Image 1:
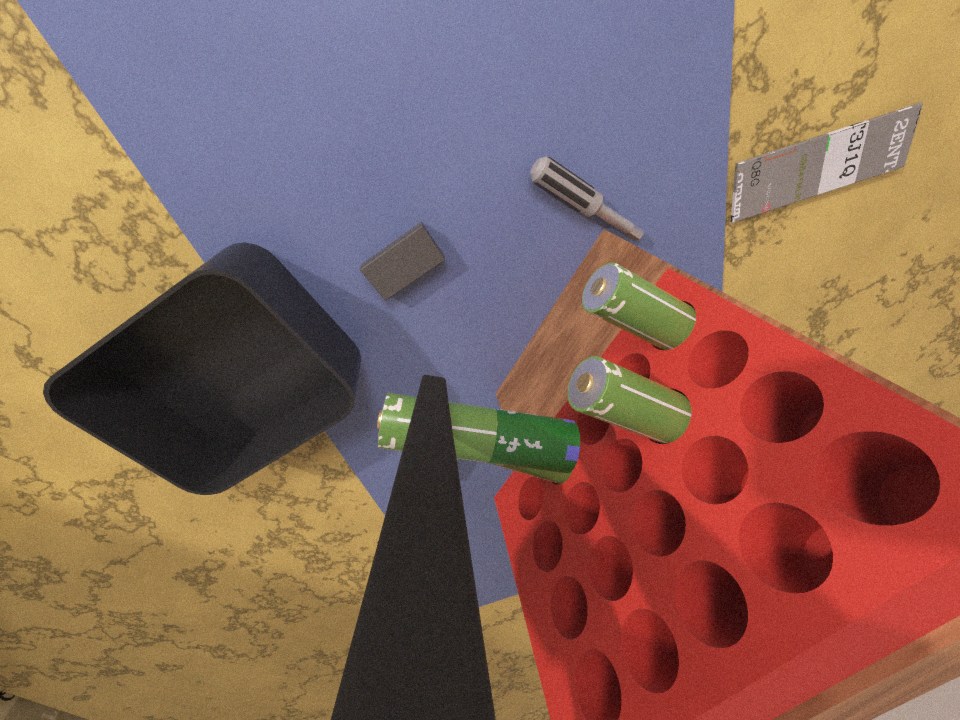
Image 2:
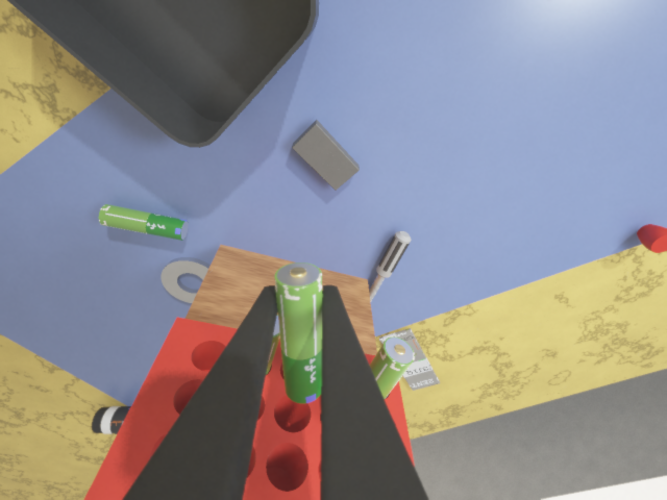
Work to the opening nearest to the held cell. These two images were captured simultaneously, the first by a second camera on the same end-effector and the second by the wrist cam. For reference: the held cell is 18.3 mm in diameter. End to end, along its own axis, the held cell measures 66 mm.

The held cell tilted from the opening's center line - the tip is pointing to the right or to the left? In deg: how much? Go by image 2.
18° right
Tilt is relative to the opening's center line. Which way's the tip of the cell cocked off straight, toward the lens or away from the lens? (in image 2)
Toward
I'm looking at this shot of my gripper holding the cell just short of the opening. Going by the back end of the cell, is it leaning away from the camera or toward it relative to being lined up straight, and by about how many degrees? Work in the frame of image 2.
Away from the camera, 2°
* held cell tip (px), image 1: (569,446)
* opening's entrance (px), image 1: (620,464)
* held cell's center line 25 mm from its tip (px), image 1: (500,436)
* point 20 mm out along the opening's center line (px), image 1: (578,450)
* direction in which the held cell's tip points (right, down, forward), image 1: [0.98, 0.16, 0.11]
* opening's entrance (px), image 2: (292,412)
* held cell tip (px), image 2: (304,387)
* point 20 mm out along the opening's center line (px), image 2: (302,392)
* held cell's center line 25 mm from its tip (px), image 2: (302,349)
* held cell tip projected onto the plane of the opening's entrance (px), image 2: (293,411)
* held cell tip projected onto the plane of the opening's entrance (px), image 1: (619,462)
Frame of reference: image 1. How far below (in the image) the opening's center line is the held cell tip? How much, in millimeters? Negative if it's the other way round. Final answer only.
-1
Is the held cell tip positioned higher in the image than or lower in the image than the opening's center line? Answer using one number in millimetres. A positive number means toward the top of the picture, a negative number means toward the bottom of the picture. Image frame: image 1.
1
